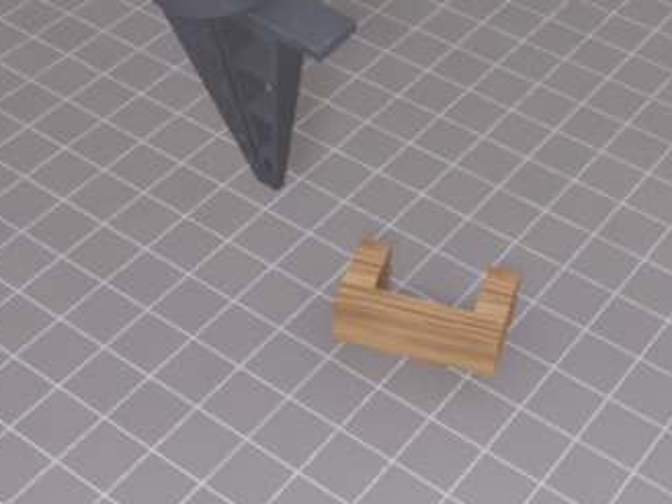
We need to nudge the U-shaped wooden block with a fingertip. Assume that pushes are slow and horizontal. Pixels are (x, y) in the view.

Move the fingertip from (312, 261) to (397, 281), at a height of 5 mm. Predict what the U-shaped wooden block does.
It slides, and turns clockwise by about 15° (seen from above).
